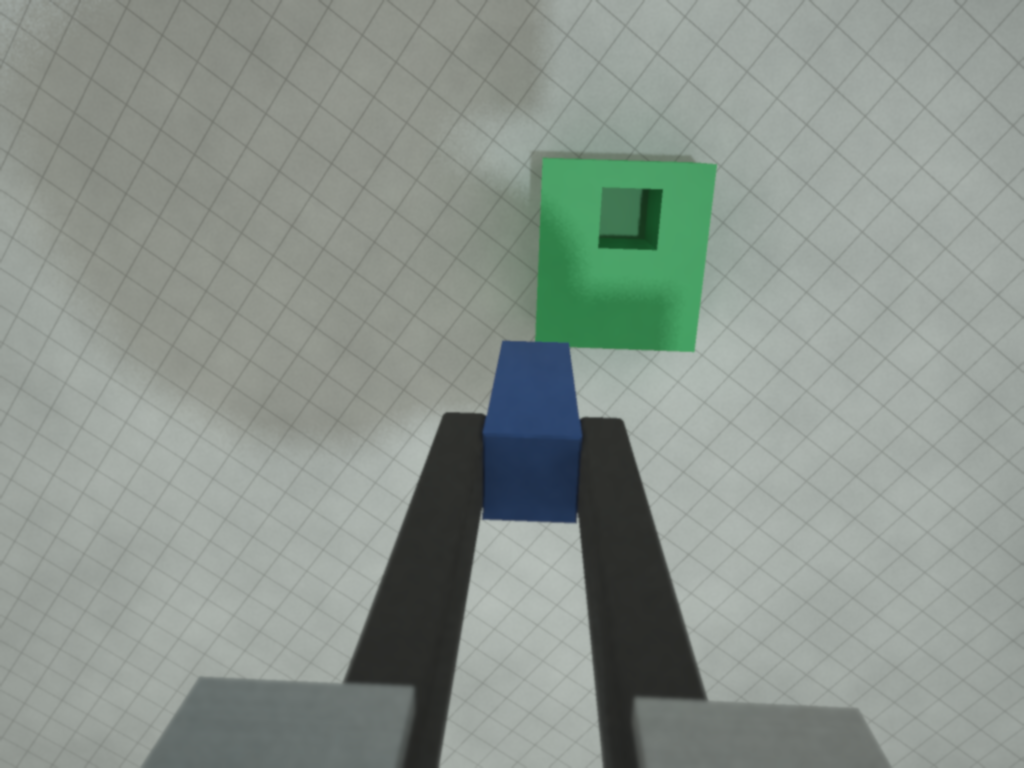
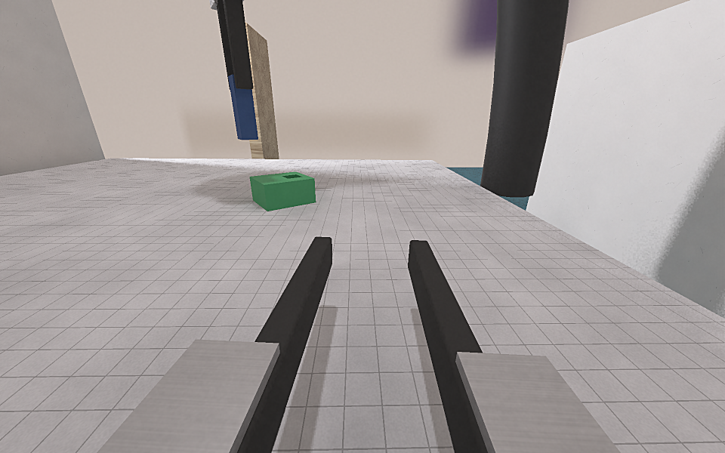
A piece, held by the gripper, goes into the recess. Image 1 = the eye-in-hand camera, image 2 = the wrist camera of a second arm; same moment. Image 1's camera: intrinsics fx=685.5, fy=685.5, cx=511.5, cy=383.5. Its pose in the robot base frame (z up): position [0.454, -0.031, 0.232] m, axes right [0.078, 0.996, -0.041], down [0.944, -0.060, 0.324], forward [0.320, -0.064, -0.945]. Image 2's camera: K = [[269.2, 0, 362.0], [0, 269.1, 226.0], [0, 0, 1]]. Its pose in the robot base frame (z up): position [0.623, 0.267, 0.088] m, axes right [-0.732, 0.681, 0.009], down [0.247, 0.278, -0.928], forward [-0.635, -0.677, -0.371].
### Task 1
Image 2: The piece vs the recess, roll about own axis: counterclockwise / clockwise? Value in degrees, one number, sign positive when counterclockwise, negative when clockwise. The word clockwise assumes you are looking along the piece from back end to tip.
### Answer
0
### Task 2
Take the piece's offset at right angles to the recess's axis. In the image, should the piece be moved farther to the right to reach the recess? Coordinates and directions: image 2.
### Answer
Yes
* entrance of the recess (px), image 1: (630, 219)
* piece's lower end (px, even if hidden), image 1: (534, 372)
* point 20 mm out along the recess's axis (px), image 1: (639, 226)
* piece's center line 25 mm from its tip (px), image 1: (533, 408)
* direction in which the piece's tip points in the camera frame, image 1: [0.04, -0.32, 0.95]
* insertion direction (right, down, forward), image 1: [0.04, -0.32, 0.95]
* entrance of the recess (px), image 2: (292, 176)
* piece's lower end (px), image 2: (248, 139)
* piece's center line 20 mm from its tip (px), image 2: (245, 119)
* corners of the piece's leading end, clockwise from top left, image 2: (238, 139), (253, 138), (257, 139), (242, 140)
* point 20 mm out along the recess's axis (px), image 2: (290, 158)
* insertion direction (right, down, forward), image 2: [-0.01, 0.93, 0.37]
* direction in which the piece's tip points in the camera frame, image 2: [-0.01, 0.93, 0.37]
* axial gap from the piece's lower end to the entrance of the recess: 39.4 mm
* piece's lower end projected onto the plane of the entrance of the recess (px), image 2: (253, 176)
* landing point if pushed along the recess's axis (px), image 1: (535, 333)
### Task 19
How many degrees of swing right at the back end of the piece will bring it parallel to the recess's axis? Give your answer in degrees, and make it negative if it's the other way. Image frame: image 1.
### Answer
0
